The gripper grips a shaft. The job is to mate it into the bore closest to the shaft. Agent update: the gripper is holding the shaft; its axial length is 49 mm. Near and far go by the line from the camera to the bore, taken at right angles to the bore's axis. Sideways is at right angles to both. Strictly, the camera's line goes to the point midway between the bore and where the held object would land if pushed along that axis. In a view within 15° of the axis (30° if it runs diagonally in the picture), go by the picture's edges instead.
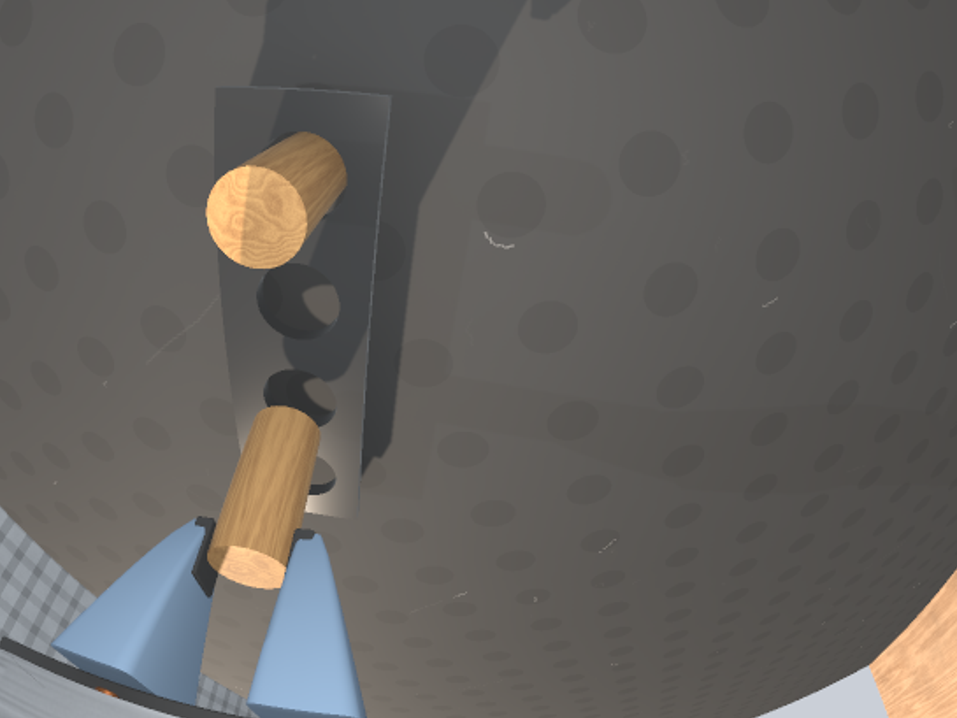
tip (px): (286, 431)
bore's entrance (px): (299, 400)
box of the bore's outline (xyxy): [263, 369, 336, 428]
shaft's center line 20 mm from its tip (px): (272, 481)
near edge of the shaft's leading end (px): (295, 409)
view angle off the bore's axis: 43 degrees
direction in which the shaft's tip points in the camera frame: [0.00, -0.53, 0.85]
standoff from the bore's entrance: 12.4 mm
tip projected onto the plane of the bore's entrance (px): (296, 406)
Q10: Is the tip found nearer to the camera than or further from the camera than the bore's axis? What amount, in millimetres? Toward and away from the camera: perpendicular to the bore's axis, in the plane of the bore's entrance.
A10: further, 2.9 mm
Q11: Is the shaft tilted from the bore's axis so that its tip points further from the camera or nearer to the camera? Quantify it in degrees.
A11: nearer, 2 degrees
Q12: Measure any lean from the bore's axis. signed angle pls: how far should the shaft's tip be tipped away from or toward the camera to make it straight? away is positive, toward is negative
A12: +2°
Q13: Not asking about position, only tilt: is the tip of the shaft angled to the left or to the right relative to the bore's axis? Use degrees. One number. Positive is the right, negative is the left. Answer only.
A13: -3
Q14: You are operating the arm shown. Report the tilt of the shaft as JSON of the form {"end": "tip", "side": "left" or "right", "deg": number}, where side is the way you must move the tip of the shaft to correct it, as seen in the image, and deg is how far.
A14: {"end": "tip", "side": "right", "deg": 3}
